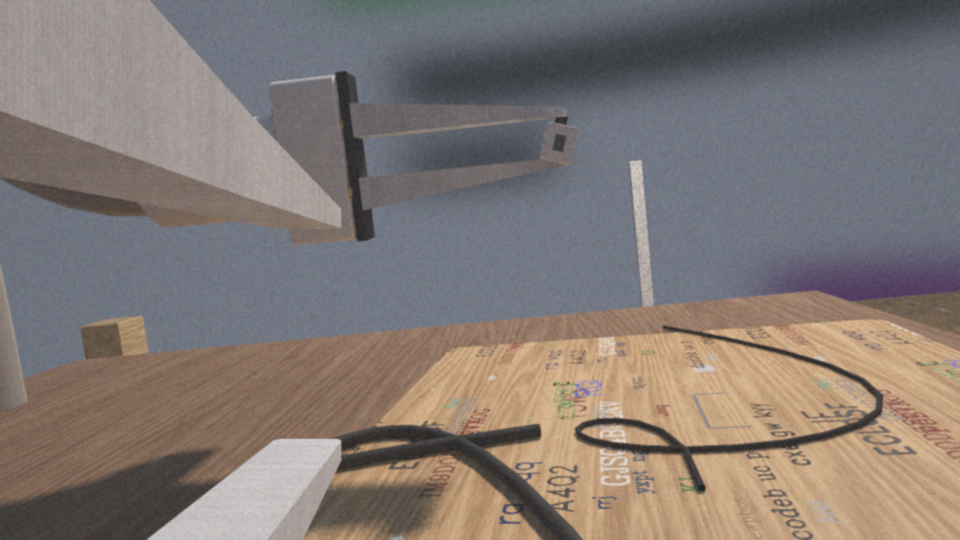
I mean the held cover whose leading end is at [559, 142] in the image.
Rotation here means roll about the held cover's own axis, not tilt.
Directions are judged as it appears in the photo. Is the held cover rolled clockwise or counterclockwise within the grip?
Clockwise

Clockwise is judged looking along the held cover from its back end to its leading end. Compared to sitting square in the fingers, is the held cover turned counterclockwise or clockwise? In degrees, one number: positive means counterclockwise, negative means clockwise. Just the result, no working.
18
